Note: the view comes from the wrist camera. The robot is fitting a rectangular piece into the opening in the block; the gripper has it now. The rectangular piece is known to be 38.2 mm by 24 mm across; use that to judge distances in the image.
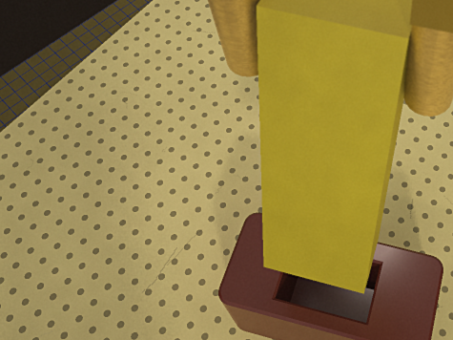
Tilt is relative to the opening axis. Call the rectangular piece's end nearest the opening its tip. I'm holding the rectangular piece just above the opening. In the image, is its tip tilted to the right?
No

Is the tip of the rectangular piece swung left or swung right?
It's swung left.

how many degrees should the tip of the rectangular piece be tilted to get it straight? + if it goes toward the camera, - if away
-14°

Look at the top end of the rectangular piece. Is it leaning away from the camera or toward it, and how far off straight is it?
Away from the camera, 14 degrees

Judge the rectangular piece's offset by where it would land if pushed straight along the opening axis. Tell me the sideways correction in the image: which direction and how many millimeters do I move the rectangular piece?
Right, 1.0 mm

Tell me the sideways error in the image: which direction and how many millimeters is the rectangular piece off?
Left, 1.0 mm

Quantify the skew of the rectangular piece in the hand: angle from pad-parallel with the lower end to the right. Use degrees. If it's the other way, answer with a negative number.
-1

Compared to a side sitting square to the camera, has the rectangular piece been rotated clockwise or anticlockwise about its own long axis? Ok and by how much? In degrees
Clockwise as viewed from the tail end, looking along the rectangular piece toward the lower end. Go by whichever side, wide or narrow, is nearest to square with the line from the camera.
Clockwise, 12 degrees

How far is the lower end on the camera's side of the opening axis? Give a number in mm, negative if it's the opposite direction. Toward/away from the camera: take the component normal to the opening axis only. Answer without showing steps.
-0.5
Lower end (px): (322, 253)
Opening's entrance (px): (328, 280)
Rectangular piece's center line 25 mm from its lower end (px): (325, 212)
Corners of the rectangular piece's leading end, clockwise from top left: (284, 216), (378, 240), (364, 293), (263, 266)
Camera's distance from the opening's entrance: 27.2 cm
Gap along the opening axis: 32.8 mm
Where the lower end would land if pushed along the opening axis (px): (325, 279)
